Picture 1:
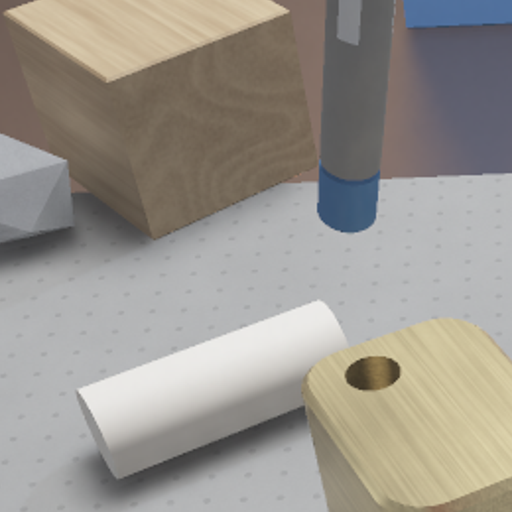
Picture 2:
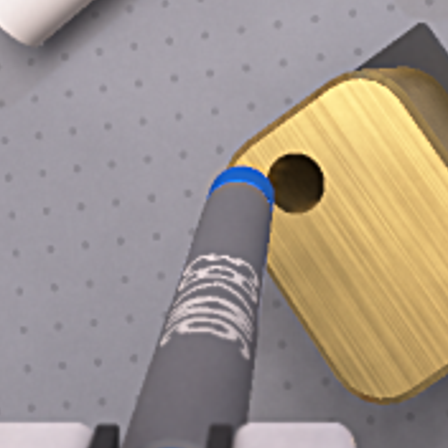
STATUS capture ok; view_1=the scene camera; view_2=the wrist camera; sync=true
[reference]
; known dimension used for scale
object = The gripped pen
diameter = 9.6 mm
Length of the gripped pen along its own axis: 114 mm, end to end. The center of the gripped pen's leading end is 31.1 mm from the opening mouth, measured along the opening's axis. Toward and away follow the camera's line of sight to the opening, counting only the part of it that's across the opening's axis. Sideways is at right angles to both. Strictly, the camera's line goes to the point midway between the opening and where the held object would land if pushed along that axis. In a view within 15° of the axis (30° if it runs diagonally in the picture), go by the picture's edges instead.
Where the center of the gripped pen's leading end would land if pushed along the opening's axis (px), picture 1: [372, 369]
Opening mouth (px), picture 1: [373, 373]
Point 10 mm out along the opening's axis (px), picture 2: [280, 189]

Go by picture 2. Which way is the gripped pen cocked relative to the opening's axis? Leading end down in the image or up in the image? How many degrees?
Up, 11.5 deg
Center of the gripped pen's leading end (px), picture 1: [346, 217]
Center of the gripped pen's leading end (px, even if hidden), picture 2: [241, 196]
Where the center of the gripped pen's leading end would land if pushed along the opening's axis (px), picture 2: [293, 177]
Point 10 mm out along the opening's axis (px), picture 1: [365, 327]
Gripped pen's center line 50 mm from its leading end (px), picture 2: [216, 304]
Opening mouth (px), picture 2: [295, 183]
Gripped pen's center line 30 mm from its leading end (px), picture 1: [357, 54]

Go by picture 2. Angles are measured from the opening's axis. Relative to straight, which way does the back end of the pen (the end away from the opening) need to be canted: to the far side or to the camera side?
Far side

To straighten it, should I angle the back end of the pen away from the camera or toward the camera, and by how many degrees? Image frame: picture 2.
Away from the camera, 10.0 degrees
